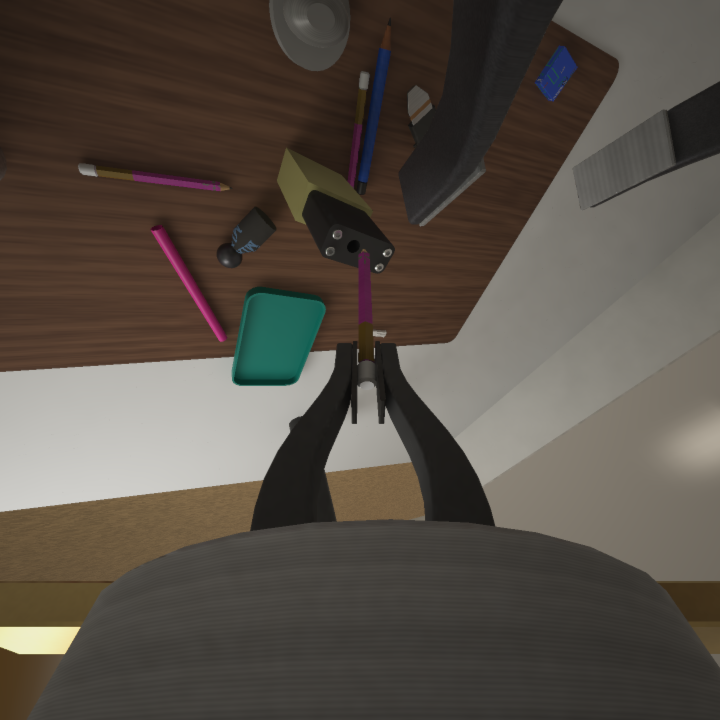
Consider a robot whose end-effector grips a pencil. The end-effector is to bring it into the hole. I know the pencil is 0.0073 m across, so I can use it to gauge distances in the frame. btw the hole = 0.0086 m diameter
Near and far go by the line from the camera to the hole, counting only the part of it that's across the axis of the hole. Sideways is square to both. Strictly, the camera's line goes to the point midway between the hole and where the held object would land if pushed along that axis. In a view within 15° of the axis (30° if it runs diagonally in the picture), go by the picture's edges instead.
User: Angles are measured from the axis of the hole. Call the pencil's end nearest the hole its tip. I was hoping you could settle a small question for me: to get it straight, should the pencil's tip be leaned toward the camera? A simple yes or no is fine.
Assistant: Yes

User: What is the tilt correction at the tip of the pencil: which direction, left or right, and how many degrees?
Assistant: Left, 16°

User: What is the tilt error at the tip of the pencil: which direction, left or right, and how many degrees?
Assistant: Right, 16°

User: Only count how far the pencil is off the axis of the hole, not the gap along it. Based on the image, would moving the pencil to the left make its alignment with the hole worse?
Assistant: No

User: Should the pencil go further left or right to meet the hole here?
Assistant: left

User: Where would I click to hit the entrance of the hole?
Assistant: (353, 246)

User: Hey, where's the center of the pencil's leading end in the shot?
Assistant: (364, 248)

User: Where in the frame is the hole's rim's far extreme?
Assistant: (356, 251)

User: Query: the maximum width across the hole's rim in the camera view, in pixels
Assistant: 14

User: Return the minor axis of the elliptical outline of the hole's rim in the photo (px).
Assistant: 12

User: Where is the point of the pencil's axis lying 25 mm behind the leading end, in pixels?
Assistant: (364, 271)

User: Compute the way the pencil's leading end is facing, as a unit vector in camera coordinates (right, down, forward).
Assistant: [0.00, -0.74, 0.67]

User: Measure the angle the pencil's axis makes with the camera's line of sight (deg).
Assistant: 28

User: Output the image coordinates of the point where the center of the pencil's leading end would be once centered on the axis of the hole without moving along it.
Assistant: (358, 254)

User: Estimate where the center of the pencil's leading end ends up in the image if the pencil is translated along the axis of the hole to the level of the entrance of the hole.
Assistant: (358, 241)

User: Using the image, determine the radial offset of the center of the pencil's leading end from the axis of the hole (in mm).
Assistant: 4.5
